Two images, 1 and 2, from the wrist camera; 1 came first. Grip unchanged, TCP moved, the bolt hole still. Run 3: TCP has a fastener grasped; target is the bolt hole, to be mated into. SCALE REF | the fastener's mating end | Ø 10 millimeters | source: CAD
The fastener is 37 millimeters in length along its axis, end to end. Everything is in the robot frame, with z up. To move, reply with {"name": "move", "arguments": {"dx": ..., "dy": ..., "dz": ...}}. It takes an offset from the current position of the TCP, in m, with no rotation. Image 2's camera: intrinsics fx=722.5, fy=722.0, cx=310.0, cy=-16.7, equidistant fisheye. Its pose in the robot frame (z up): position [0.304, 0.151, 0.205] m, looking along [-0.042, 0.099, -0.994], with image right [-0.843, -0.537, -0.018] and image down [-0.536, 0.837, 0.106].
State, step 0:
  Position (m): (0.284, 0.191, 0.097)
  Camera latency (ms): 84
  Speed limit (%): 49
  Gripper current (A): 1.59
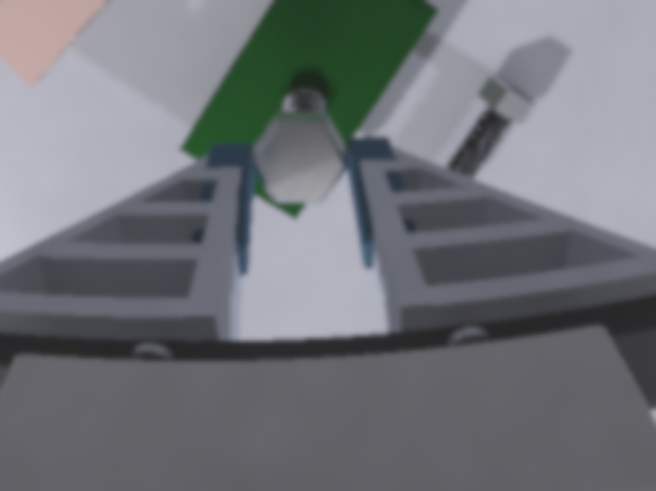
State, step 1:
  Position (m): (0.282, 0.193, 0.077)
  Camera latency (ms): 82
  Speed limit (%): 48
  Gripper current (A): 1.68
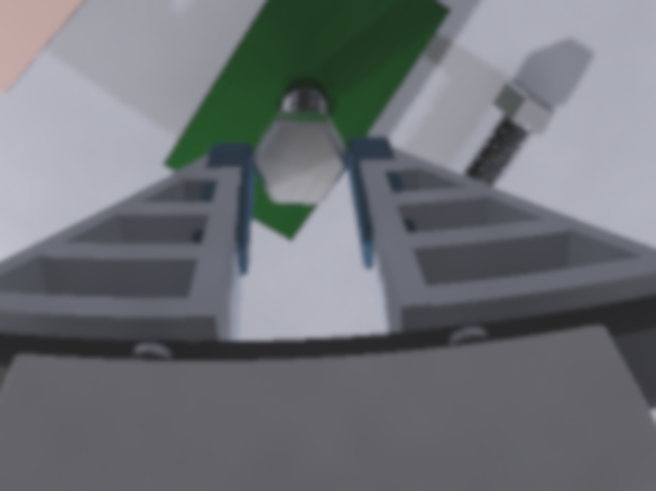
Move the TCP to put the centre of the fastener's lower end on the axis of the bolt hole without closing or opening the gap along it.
{"name": "move", "arguments": {"dx": 0.000, "dy": 0.000, "dz": 0.000}}
